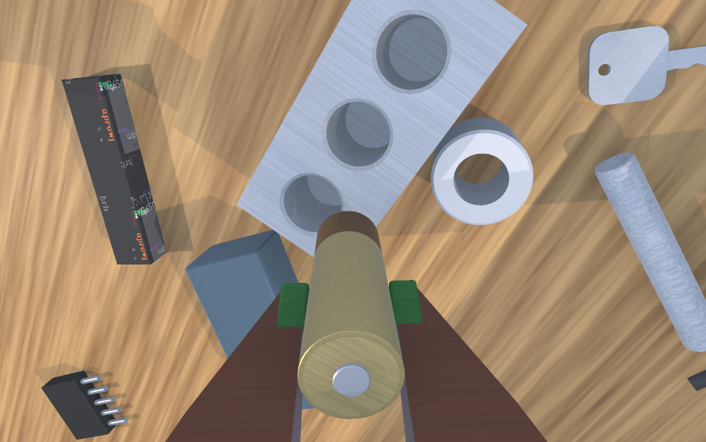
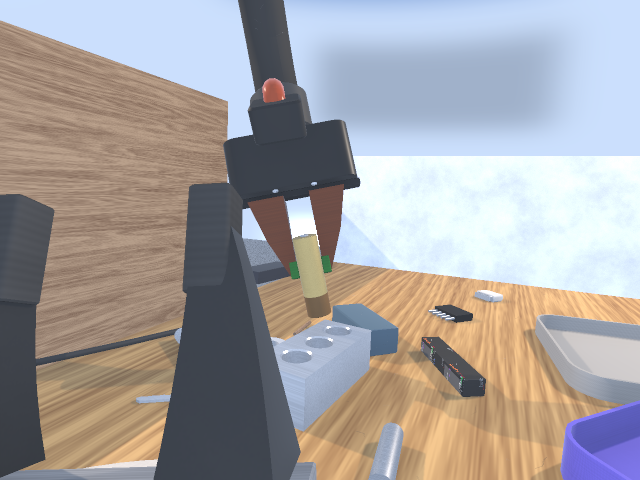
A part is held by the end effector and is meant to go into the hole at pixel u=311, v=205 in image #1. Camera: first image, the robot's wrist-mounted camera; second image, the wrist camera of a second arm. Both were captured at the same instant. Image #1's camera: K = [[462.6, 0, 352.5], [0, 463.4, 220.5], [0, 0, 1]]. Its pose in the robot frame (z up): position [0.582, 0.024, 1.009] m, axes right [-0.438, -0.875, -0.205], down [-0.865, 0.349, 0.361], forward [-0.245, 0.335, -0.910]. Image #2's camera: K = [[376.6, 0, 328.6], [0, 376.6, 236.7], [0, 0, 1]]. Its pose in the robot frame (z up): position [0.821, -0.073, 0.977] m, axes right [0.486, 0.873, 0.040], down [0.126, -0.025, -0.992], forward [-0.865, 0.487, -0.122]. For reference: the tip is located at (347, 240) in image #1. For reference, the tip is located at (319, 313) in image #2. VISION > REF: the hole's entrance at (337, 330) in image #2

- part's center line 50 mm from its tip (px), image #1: (349, 321)
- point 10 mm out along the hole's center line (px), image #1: (303, 215)
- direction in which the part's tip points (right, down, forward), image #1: [-0.02, -0.34, 0.94]
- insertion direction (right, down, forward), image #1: [0.20, -0.36, 0.91]
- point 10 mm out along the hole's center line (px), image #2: (338, 319)
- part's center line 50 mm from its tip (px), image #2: (308, 258)
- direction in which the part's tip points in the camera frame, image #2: [0.18, 0.97, 0.16]
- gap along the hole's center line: 12.4 mm
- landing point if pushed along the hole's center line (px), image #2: (319, 327)
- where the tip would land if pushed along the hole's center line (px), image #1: (355, 226)
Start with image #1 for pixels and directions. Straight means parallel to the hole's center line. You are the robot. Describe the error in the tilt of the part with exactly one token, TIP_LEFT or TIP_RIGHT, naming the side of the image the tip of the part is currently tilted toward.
TIP_LEFT
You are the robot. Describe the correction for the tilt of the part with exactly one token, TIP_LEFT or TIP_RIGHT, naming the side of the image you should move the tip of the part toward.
TIP_RIGHT
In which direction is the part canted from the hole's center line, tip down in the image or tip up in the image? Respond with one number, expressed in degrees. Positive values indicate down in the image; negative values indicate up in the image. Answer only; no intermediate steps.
+1.5
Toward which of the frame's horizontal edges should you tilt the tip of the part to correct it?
Toward the top edge
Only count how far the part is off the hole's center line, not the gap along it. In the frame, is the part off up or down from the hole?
down
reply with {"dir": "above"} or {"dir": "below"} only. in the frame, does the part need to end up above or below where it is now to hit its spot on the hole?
{"dir": "above"}
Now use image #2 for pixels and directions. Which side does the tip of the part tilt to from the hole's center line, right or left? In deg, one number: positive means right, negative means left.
+12.8
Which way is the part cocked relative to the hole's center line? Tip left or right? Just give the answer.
right
